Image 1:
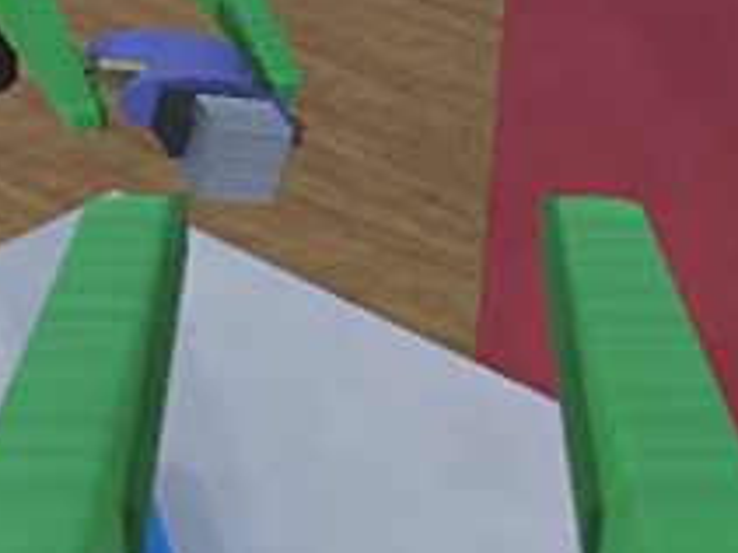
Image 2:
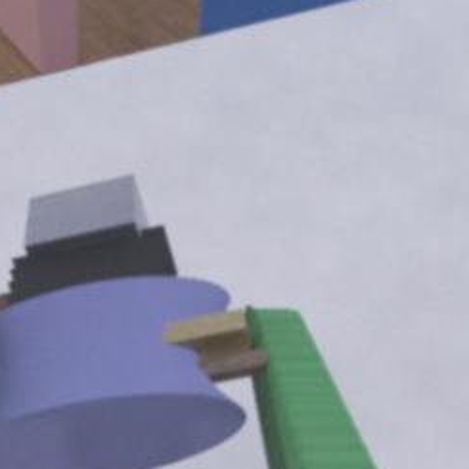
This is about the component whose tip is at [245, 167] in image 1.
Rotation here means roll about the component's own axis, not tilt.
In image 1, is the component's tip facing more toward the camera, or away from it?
toward
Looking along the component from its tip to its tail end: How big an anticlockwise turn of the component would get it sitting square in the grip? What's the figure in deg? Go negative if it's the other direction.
+15
